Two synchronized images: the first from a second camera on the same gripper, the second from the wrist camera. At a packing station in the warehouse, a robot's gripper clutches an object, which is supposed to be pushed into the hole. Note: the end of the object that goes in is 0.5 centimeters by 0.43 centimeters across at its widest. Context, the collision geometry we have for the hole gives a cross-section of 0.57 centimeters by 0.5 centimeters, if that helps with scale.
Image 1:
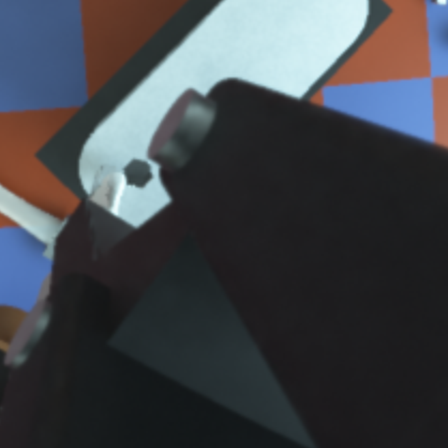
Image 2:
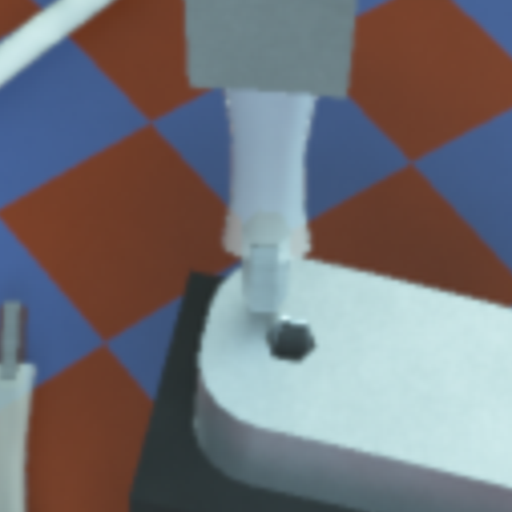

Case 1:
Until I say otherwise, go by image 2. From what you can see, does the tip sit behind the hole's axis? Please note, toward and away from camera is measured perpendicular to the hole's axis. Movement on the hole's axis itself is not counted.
yes
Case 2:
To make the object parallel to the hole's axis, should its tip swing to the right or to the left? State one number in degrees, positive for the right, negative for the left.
-3.5
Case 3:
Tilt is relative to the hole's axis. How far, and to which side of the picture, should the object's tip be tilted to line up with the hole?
3.5° to the left
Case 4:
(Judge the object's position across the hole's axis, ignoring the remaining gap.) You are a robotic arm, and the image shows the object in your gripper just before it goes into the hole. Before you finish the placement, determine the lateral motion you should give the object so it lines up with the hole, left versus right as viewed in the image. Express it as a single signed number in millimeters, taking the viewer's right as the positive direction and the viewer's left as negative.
+3.6 mm
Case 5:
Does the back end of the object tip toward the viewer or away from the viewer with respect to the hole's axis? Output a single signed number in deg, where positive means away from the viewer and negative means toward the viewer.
-3.0
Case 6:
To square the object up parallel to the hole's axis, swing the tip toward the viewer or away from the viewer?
toward
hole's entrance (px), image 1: (137, 173)
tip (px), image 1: (108, 176)
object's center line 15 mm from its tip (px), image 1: (104, 199)
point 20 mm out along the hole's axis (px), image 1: (137, 193)
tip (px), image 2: (264, 295)
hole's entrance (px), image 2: (290, 340)
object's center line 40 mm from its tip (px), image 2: (270, 84)
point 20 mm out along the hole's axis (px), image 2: (310, 245)
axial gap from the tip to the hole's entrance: 2.4 mm
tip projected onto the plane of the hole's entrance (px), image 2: (262, 306)
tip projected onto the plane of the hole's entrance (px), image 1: (109, 174)
